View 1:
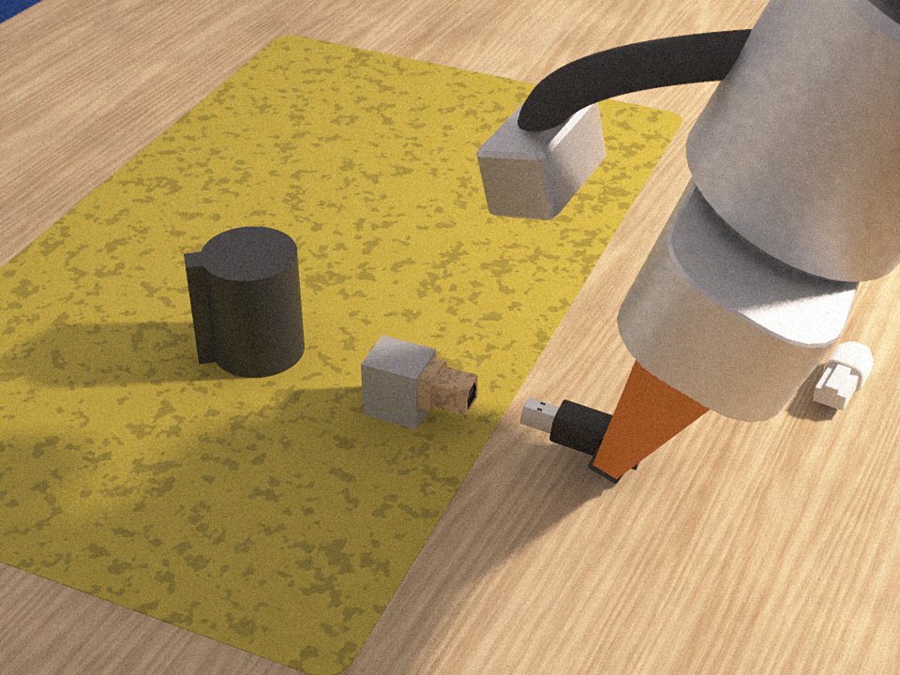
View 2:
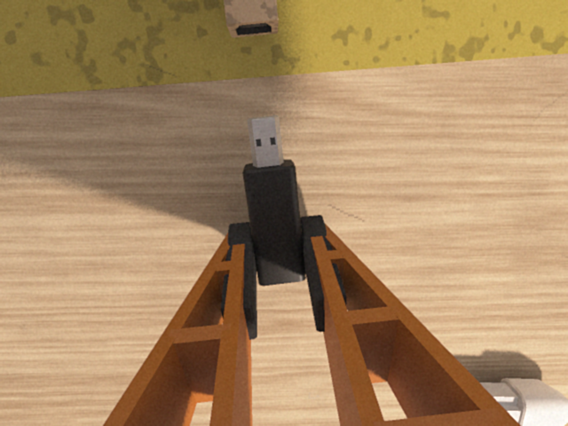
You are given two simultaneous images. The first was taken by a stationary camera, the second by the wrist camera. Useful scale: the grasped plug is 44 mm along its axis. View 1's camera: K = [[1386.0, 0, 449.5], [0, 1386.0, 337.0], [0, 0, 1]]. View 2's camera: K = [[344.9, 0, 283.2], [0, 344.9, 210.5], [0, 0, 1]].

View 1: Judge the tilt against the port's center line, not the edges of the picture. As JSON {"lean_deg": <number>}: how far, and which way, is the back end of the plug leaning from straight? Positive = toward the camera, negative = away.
{"lean_deg": -4}
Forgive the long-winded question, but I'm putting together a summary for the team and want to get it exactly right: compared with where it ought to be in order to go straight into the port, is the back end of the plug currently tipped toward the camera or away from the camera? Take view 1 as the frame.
Away
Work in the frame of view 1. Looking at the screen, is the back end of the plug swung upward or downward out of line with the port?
downward
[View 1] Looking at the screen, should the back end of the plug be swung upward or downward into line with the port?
upward
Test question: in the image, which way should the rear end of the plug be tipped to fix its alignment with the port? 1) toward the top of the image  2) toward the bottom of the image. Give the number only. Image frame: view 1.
1
